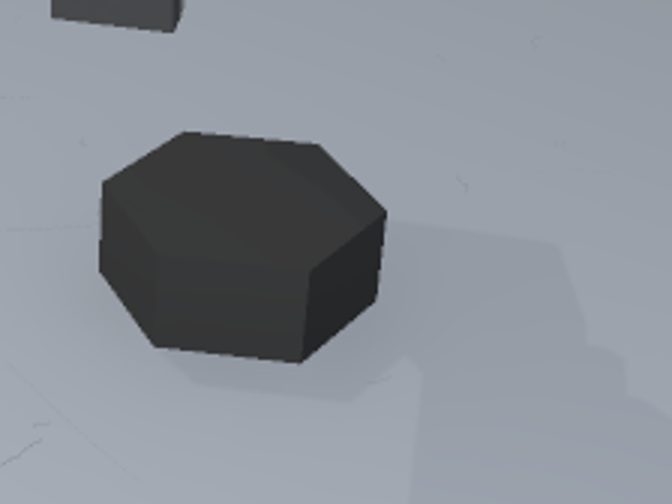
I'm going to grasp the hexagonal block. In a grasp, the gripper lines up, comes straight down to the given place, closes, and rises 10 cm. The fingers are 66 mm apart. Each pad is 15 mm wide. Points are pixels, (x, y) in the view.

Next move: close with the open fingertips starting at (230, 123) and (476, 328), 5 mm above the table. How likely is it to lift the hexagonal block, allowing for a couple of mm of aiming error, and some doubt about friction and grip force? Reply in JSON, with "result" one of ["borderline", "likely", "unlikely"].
{"result": "borderline"}
